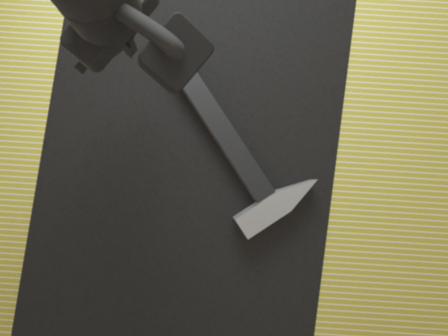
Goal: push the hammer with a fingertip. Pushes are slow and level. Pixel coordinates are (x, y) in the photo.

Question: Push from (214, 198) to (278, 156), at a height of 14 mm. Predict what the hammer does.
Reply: It slides, and turns clockwise by about 55° (seen from above).
